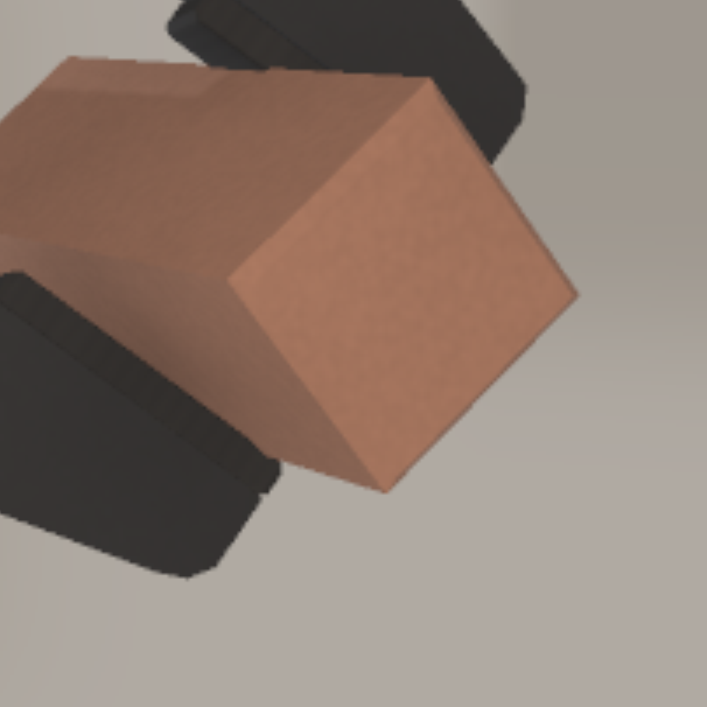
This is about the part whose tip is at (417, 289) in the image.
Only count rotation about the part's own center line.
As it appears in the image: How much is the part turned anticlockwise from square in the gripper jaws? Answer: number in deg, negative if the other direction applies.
-11.4
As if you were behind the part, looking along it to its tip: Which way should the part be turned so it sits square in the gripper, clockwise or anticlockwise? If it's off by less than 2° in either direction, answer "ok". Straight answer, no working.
Clockwise
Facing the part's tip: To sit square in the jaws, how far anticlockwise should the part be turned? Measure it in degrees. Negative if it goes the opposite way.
+11.4
